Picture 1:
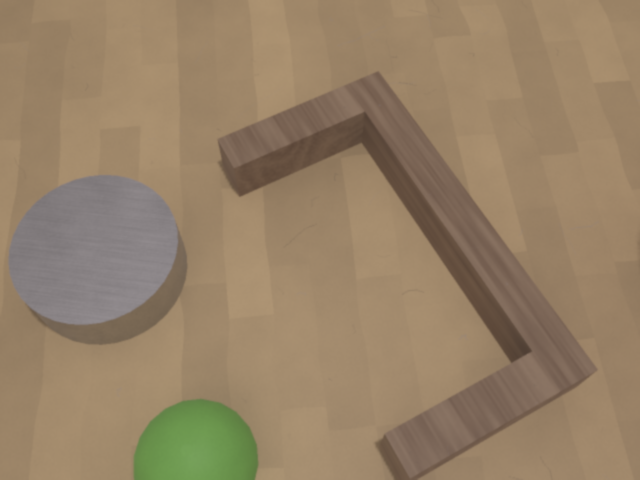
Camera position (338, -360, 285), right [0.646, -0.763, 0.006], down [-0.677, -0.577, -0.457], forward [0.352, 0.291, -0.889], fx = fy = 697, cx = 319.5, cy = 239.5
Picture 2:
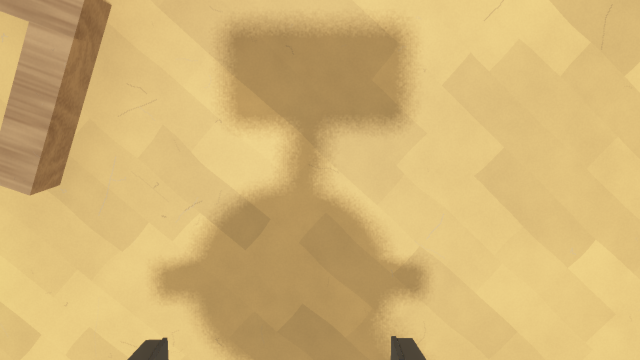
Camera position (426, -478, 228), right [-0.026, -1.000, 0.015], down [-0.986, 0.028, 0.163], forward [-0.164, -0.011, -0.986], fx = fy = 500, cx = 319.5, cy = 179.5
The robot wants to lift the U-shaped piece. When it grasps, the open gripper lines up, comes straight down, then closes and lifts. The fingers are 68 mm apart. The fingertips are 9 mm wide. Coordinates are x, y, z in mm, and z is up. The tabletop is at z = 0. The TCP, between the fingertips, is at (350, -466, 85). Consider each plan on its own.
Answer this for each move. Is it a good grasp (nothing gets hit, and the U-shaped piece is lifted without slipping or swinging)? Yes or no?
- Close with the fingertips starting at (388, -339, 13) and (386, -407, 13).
No
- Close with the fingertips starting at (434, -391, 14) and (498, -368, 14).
No
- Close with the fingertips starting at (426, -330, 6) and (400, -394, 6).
Yes
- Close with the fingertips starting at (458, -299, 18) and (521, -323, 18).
Yes
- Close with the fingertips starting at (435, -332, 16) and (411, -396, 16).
Yes
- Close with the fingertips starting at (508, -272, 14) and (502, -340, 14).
No
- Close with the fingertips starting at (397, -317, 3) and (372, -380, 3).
No
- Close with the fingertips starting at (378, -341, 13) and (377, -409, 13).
No
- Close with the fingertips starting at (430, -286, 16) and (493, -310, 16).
No
